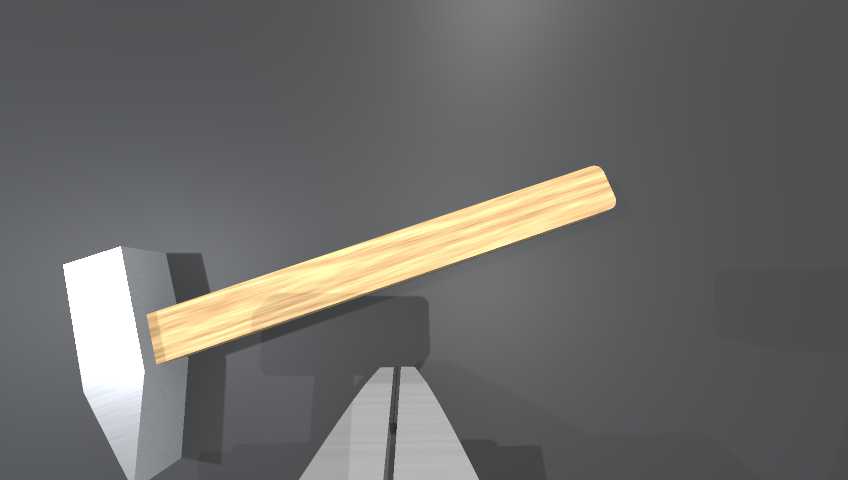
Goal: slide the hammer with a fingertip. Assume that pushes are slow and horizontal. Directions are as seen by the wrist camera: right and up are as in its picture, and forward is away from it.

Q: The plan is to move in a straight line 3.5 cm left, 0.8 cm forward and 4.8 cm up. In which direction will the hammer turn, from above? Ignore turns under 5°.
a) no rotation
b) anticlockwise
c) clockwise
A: b
